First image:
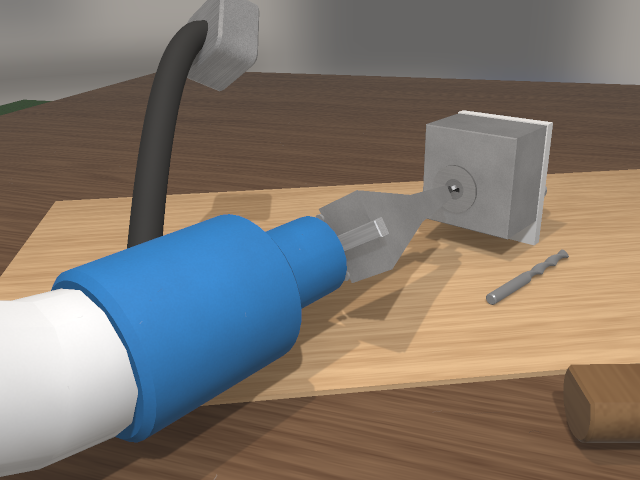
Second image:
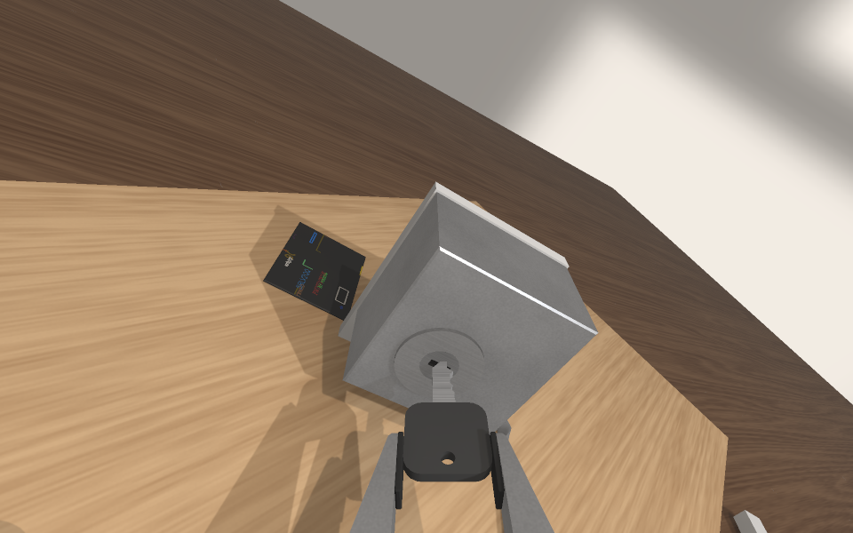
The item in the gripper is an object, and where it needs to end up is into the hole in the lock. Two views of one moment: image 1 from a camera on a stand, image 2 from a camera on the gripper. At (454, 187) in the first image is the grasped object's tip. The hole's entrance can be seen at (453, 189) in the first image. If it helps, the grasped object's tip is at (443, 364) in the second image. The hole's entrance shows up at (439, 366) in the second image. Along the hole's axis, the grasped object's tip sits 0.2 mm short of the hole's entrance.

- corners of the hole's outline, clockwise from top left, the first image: (448, 186), (459, 188), (459, 192), (448, 190)
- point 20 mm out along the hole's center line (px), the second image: (440, 412)
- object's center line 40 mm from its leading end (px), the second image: (448, 470)
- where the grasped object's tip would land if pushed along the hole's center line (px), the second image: (443, 363)
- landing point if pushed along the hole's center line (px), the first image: (454, 187)
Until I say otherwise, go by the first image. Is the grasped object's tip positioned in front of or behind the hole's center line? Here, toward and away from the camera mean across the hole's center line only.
in front
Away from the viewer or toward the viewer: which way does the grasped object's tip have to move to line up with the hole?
away
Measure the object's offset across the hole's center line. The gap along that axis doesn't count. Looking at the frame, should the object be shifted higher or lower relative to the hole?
Lower
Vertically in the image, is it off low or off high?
High
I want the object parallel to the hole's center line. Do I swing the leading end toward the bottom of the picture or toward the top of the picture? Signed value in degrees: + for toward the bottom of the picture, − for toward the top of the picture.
0
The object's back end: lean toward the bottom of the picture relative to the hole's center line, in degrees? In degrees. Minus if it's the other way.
0
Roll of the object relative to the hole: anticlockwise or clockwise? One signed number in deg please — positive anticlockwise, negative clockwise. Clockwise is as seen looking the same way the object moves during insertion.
+32
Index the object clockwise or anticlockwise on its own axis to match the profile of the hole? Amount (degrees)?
clockwise, 32 deg
